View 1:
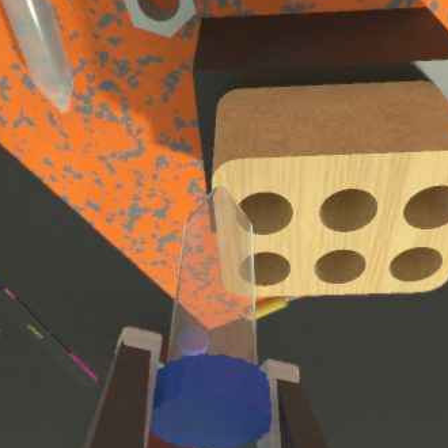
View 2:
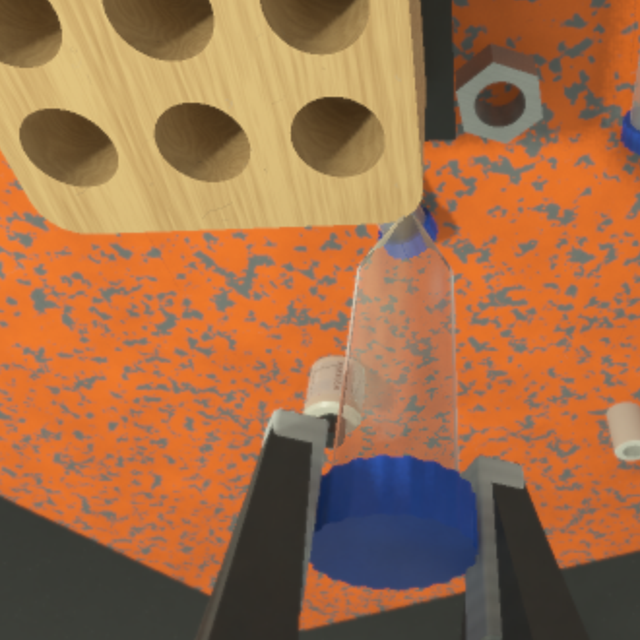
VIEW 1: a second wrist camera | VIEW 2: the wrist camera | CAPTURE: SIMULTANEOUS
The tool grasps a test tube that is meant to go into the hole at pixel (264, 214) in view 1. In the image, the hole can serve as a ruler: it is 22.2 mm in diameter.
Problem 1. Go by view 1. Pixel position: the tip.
[220, 192]
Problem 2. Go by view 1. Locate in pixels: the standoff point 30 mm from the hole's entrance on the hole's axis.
[267, 273]
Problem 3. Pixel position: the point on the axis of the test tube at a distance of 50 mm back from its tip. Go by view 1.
[214, 311]
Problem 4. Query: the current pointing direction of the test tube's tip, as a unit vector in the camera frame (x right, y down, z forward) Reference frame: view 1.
[0.00, -0.66, 0.75]
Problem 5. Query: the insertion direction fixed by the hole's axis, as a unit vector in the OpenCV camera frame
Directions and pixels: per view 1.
[0.00, -0.66, 0.75]
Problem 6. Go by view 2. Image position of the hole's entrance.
[338, 138]
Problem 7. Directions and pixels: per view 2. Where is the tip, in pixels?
[408, 223]
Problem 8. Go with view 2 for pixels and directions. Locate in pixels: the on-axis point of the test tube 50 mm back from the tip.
[399, 394]
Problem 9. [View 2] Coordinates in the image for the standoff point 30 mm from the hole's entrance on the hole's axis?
[321, 220]
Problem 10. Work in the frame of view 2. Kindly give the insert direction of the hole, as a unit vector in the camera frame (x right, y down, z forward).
[0.00, -0.66, 0.75]
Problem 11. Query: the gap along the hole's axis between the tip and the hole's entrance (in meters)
0.009 m
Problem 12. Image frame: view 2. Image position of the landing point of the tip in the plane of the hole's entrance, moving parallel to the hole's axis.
[409, 200]
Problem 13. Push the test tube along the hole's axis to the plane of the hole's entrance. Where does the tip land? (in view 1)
[220, 176]
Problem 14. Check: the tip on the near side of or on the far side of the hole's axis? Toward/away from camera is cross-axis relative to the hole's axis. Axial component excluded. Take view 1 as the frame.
Near side
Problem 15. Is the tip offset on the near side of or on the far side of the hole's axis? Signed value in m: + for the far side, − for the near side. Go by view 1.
-0.019
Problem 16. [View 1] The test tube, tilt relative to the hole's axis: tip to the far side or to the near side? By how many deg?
0°
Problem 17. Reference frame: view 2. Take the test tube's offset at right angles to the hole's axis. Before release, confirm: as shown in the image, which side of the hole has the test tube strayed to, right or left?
Right
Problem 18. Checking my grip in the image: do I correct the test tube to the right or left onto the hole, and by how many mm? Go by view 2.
Left, 19 mm
